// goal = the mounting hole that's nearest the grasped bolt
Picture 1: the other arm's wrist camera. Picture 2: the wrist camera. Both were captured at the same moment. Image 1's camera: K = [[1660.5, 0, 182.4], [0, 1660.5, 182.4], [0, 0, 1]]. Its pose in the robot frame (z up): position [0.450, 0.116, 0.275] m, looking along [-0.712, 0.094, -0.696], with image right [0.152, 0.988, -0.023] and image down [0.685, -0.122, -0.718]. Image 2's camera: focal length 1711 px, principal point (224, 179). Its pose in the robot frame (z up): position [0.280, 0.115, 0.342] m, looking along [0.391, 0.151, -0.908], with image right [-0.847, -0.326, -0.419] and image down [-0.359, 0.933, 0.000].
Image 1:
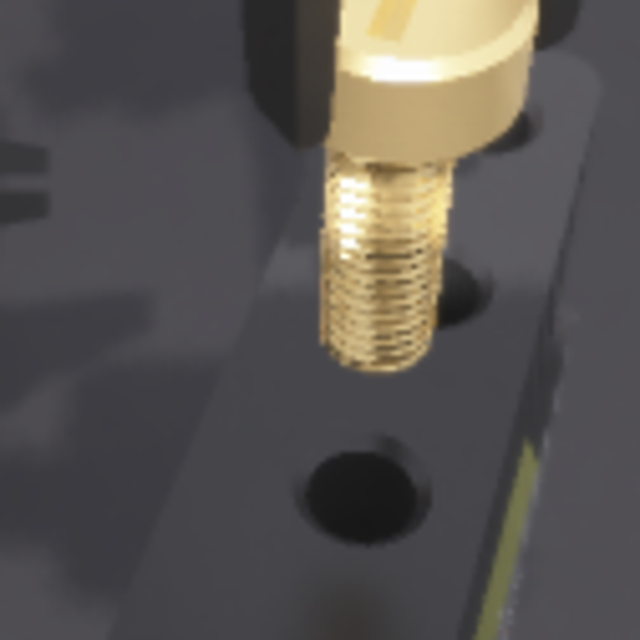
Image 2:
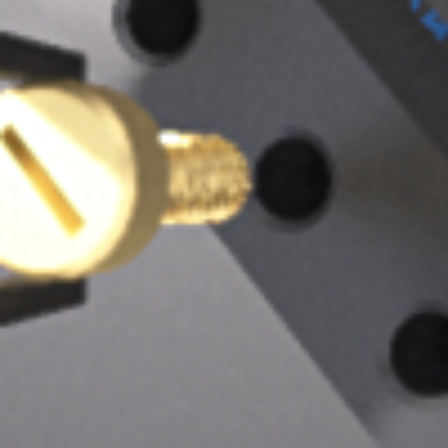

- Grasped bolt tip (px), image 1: (375, 332)
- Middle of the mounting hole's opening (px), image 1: (362, 487)
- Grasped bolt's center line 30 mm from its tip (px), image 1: (398, 69)
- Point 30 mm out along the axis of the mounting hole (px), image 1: (380, 276)
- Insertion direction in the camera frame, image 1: [0.02, 0.72, 0.70]
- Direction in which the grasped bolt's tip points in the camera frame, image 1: [0.02, 0.72, 0.70]
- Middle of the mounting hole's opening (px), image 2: (287, 179)
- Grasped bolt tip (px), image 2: (211, 179)
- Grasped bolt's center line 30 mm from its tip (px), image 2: (82, 179)
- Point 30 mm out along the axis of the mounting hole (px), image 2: (183, 179)
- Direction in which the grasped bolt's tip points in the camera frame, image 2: [0.42, 0.00, 0.91]
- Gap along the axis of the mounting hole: 22.7 mm
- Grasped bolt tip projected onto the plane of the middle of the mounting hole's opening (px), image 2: (288, 179)
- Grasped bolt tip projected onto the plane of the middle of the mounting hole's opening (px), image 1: (361, 486)

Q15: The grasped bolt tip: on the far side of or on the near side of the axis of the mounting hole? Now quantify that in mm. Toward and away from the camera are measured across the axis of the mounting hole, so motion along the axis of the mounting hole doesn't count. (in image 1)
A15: Far side, 0.1 mm

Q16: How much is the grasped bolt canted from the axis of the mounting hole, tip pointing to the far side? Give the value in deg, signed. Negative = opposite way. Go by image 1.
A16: 0

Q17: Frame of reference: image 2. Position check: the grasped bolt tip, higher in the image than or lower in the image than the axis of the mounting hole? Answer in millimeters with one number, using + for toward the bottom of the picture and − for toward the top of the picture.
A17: 0.0
